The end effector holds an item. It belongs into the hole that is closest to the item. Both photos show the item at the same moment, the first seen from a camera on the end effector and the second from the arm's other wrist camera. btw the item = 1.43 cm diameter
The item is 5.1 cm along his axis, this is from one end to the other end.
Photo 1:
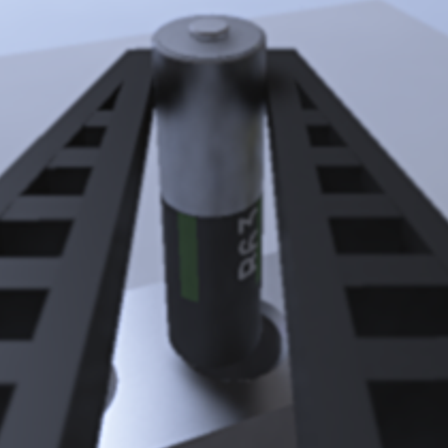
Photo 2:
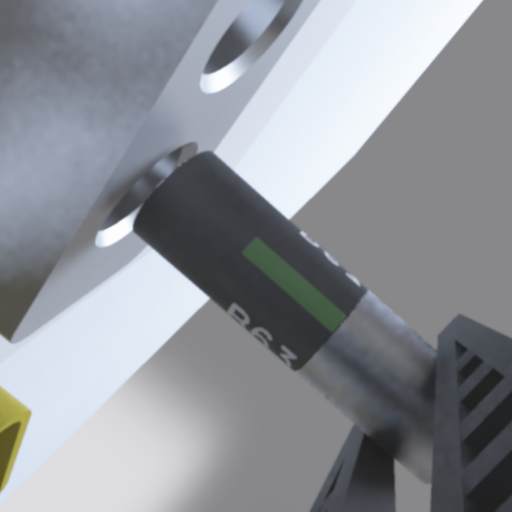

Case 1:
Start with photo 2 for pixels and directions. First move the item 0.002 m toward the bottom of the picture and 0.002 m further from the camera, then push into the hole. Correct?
Not yet. Swing the item's back end 2° further from the camera, pivoting on its tip. Then make that move, and push it straight in.
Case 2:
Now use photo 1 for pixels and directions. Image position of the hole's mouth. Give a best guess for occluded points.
(233, 334)
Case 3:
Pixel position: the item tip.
(214, 331)
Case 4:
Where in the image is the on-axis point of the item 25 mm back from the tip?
(212, 198)
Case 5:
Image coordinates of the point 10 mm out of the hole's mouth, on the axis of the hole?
(233, 284)
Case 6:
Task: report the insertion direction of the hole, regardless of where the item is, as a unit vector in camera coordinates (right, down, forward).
[0.00, 0.92, 0.39]
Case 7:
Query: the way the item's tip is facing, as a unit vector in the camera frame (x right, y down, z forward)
[0.00, 0.90, 0.43]
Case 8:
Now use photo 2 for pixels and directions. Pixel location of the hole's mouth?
(149, 194)
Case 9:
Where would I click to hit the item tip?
(172, 190)
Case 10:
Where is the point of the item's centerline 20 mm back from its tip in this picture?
(289, 292)
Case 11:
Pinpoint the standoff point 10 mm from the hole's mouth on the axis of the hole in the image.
(208, 244)
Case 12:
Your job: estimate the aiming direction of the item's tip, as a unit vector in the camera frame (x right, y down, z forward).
[-0.74, -0.67, -0.07]
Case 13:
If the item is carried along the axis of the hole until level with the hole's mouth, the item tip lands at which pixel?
(158, 178)
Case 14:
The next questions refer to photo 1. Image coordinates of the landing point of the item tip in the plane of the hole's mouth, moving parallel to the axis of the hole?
(214, 342)
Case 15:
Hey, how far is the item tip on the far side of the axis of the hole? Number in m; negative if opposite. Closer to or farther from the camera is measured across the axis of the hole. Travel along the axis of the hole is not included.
-0.002
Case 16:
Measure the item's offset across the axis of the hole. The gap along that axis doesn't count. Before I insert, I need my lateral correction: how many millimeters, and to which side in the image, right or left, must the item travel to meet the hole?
3 mm, right
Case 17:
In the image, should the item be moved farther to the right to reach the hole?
Yes
